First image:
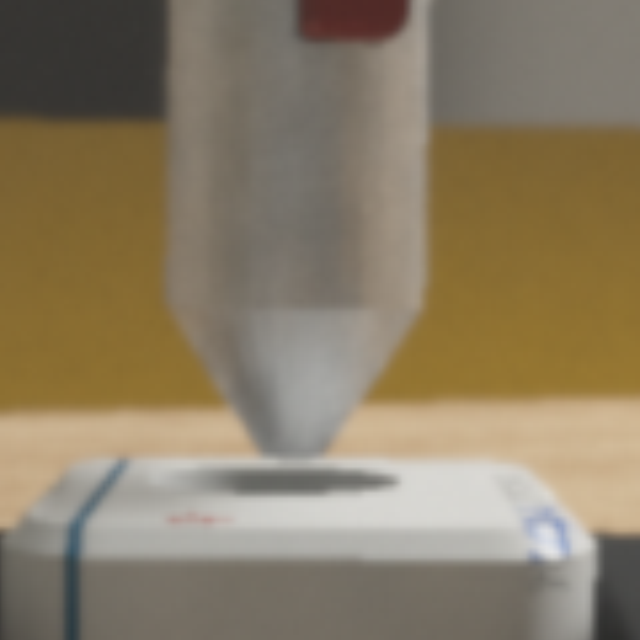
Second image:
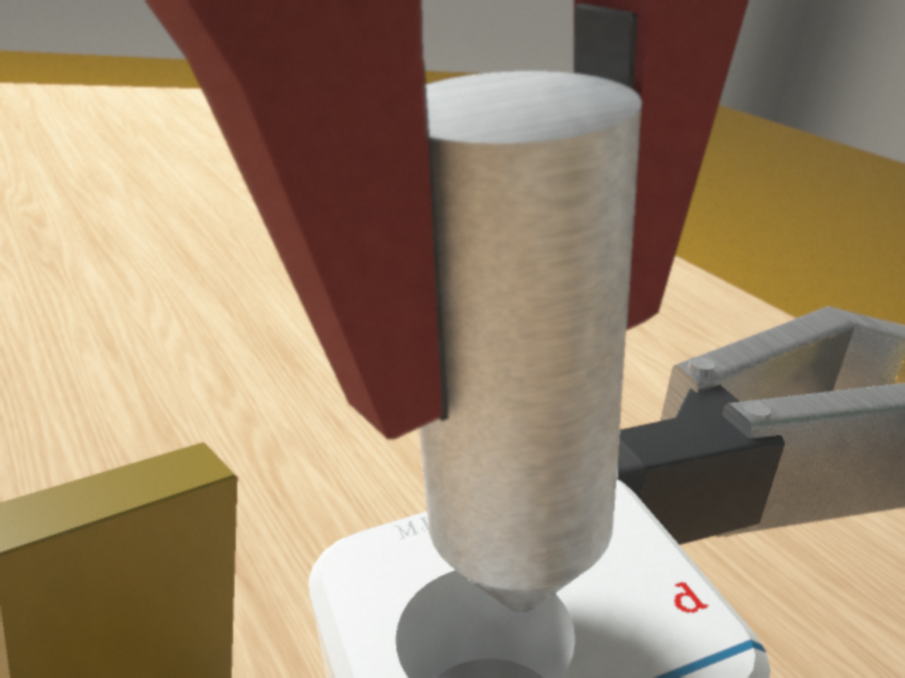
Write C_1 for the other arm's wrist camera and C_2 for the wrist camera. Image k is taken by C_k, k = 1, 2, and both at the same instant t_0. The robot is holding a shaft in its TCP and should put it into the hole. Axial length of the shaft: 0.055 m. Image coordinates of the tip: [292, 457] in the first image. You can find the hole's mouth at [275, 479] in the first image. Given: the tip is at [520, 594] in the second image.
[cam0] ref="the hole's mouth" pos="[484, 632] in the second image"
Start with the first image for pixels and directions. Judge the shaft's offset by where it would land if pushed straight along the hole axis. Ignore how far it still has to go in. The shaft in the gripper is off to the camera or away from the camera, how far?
To the camera, 5.1 mm.
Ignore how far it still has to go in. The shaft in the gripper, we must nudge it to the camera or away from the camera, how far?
Away from the camera, 5.1 mm.
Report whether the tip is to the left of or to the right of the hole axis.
Right
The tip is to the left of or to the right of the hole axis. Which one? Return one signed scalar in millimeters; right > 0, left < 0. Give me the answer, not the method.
1.3
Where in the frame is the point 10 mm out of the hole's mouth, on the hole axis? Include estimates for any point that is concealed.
[277, 352]
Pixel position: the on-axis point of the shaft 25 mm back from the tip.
[297, 127]
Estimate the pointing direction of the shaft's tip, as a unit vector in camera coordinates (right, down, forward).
[-0.02, 1.00, 0.04]
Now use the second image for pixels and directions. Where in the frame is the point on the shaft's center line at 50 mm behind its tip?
[514, 167]
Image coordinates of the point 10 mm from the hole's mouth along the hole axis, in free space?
[481, 568]
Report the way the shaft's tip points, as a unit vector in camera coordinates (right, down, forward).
[0.05, 0.85, 0.52]
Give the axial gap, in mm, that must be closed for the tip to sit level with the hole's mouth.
2.4 mm
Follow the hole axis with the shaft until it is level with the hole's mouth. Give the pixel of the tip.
[521, 609]
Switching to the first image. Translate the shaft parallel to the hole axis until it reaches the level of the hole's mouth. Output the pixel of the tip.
[291, 487]
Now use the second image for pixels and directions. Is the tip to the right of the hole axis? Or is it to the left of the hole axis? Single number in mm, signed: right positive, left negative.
4.2
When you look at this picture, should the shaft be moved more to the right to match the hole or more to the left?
left
